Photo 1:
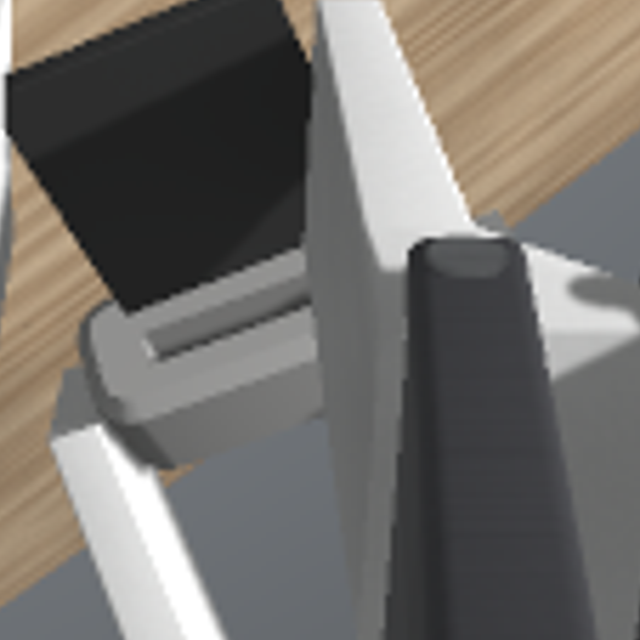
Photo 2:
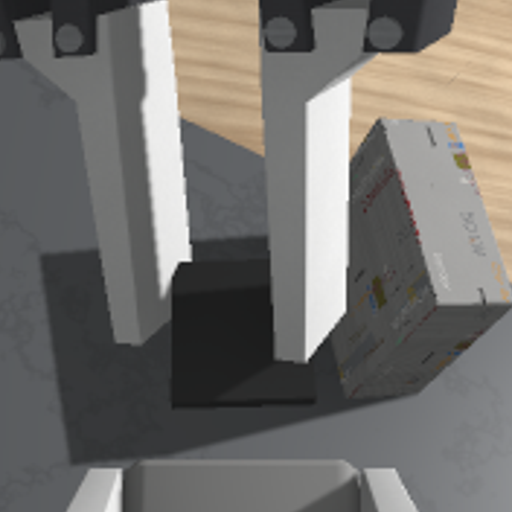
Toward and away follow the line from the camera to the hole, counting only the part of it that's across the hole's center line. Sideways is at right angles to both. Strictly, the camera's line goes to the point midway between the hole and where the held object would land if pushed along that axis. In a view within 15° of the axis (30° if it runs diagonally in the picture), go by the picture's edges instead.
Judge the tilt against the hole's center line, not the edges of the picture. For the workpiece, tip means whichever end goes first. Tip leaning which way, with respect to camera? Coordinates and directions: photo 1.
Toward the camera.
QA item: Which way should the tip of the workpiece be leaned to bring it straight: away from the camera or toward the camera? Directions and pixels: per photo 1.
The tip should be leaned 11° away from the camera.
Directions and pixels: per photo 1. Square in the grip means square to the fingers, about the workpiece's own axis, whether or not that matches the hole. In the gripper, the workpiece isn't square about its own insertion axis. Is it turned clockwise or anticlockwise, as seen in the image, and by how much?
anticlockwise, 13°
